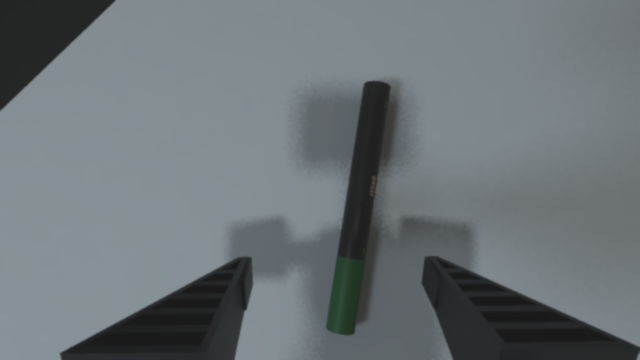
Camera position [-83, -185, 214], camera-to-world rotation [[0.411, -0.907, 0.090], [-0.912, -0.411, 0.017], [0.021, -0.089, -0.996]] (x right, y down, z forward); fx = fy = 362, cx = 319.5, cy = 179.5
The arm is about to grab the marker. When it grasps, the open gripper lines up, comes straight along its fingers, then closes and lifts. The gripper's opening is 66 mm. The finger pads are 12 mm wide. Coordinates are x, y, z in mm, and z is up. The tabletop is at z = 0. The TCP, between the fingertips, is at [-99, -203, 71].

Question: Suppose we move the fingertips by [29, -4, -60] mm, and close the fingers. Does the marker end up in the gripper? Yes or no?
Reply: Yes
